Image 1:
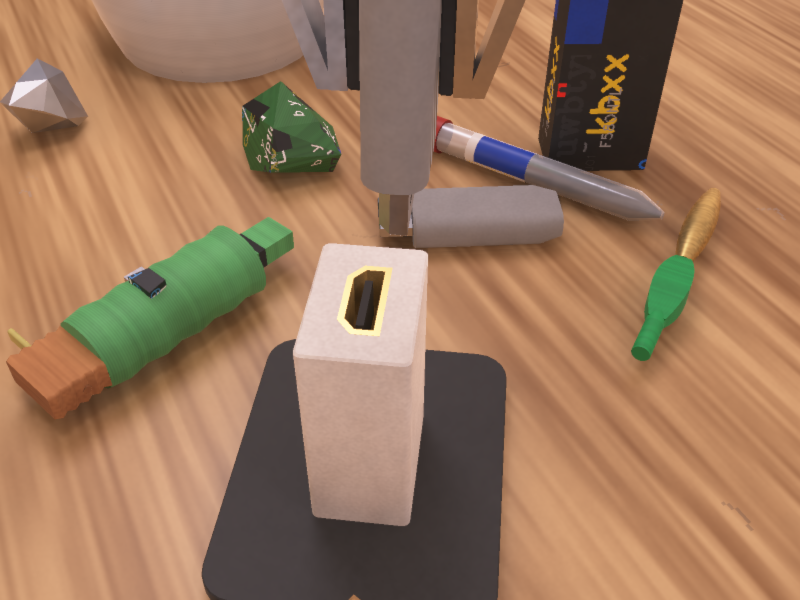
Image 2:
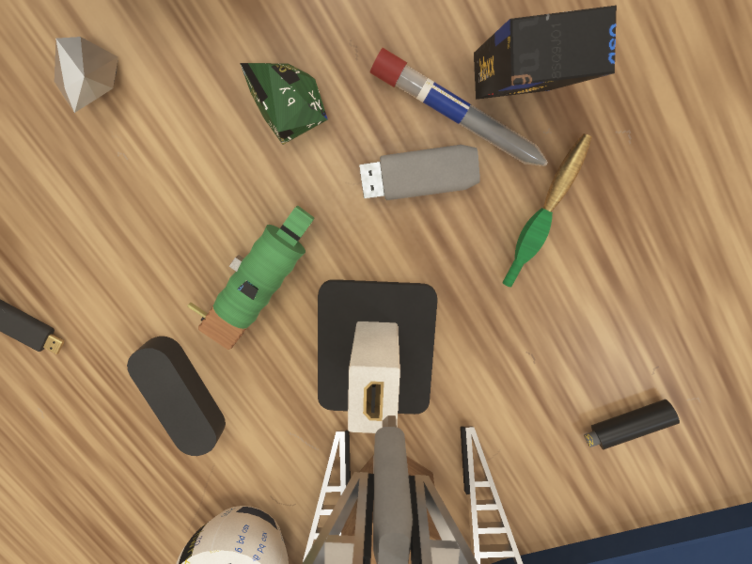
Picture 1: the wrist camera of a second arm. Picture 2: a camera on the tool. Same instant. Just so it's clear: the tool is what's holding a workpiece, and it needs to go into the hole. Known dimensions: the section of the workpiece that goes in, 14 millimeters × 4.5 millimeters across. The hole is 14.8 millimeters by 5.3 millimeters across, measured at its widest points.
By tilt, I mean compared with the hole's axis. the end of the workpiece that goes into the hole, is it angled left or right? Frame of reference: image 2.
left
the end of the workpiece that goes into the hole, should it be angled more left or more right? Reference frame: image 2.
right
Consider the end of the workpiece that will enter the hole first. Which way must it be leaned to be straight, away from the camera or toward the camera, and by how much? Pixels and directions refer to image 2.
Away from the camera, 2°
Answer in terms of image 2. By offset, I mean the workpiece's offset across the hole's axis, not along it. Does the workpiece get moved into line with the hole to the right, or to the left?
left
